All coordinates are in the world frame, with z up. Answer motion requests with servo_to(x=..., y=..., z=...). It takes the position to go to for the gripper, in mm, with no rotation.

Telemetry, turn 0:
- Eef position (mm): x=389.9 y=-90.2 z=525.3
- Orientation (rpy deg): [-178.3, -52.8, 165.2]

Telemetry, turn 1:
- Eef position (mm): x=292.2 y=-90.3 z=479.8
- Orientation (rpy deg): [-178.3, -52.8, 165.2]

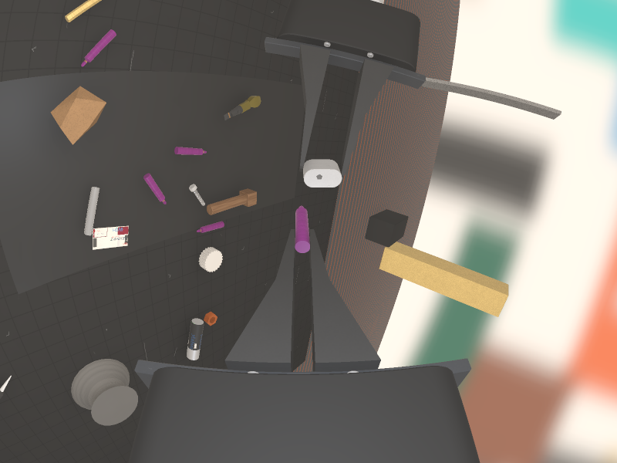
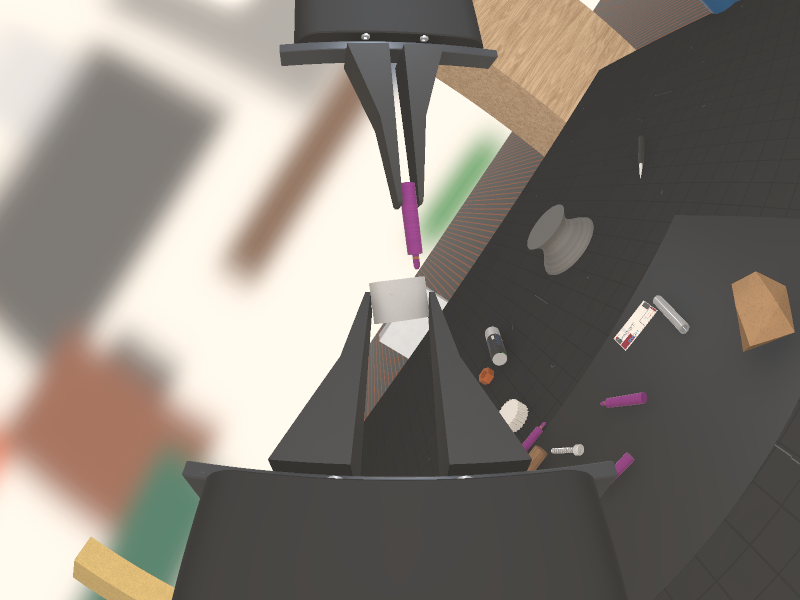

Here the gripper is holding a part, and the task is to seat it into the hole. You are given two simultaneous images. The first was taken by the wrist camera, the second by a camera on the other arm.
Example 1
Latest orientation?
[-178.3, -52.8, 165.2]
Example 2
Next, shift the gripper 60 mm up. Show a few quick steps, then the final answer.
Now at x=292.2 y=-90.3 z=479.8
Move by x=0.0 y=0.0 z=60.0
x: 292.2 + 0.0 = 292.2
y: -90.3 + 0.0 = -90.3
z: 479.8 + 60.0 = 539.8
Answer: servo_to(x=292.2, y=-90.3, z=539.8)
